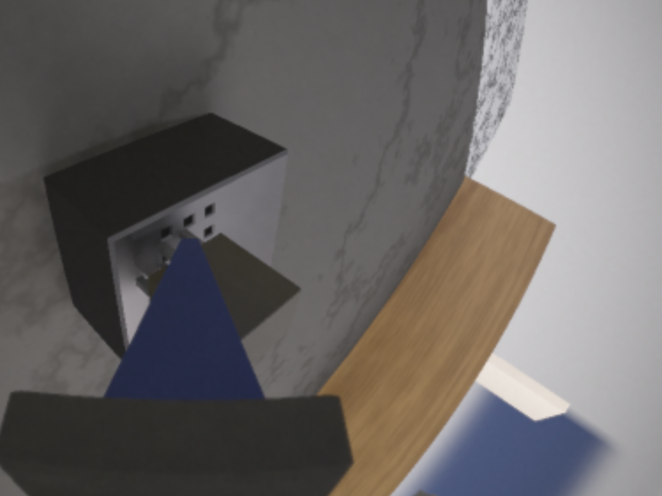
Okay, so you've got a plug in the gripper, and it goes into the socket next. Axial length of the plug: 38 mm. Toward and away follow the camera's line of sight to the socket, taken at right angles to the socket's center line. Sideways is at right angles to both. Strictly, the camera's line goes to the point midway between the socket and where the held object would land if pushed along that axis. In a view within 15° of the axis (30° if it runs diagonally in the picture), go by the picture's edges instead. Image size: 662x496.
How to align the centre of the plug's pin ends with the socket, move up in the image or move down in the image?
Up

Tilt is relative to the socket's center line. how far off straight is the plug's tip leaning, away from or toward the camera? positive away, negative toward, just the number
-2°

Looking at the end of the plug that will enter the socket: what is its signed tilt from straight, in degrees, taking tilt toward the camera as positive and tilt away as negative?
2°

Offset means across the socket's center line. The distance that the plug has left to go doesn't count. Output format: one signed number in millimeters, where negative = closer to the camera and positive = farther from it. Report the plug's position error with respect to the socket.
-4

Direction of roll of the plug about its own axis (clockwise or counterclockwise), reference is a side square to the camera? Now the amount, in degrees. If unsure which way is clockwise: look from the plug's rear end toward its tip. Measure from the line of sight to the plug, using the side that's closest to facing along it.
Clockwise, 33°
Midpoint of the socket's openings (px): [189, 232]
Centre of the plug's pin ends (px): [160, 256]
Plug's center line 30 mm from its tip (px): [240, 320]
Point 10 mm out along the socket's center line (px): [213, 250]

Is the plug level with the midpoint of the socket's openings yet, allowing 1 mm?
Yes
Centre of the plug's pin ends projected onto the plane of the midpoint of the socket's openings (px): [159, 255]
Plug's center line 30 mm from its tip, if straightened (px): [238, 319]
